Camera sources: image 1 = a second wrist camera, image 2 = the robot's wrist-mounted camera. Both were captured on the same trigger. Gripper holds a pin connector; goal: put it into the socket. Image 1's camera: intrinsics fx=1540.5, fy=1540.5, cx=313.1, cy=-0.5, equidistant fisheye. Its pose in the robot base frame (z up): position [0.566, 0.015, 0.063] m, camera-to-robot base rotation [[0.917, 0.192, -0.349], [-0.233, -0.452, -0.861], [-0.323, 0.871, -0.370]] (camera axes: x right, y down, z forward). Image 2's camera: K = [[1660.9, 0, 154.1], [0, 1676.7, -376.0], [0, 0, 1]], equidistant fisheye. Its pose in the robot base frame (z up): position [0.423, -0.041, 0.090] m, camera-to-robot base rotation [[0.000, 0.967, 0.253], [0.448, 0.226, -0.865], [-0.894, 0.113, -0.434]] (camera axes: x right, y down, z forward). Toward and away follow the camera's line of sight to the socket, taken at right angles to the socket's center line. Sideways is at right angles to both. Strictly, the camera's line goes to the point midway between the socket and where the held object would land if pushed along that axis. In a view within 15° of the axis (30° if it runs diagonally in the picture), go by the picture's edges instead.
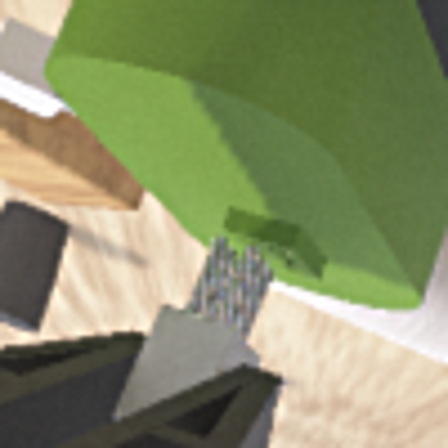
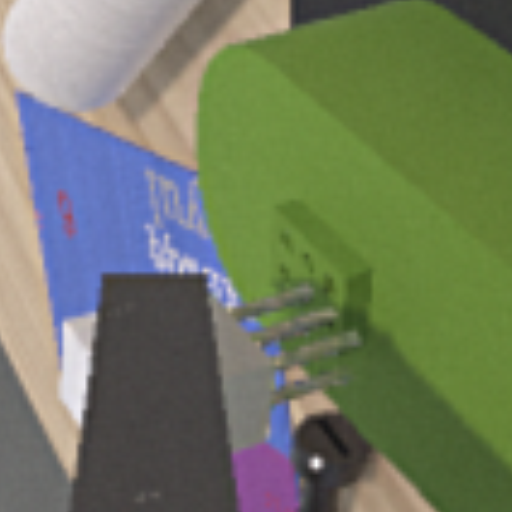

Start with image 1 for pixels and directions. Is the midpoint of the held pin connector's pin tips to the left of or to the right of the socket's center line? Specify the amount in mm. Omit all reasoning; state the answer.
2.6 mm left
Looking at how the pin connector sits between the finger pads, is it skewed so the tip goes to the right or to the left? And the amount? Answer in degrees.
3 degrees right
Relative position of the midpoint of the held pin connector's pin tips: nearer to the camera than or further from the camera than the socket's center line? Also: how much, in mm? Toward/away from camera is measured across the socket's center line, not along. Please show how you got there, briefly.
Image 1: tip at [246, 254], socket at [271, 257]
Image 2: tip at [329, 331], socket at [305, 280]
Let g be the gap along the axis, d the offset away from image 1's camera, and s the offset to the right in image 1
s ≈ -2.6 mm
In image 1 it looks 0.6 mm out along the axis: 0.98 g + 0.21 d = 0.6
In image 2 it looks 4.7 mm across the axis (down is positive): -0.89 d + 0.46 s = 4.7
Solving: g = 2.0 mm, d = -6.6 mm
Final answer: 6.6 mm nearer
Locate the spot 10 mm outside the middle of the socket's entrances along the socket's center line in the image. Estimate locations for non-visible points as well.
[240, 342]
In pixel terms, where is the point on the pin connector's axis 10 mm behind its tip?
[209, 341]
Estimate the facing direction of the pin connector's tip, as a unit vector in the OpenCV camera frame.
[0.37, -0.85, 0.37]
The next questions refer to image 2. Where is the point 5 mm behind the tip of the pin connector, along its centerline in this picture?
[276, 348]
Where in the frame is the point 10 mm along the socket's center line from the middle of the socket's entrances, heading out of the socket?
[202, 314]
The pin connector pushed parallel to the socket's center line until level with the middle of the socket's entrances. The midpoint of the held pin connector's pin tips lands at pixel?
[350, 324]
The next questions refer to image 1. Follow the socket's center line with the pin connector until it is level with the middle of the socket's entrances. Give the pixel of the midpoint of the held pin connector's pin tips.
[253, 236]
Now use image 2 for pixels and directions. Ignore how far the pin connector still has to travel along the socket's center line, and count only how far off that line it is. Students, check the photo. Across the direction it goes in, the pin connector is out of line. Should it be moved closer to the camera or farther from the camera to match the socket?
Farther
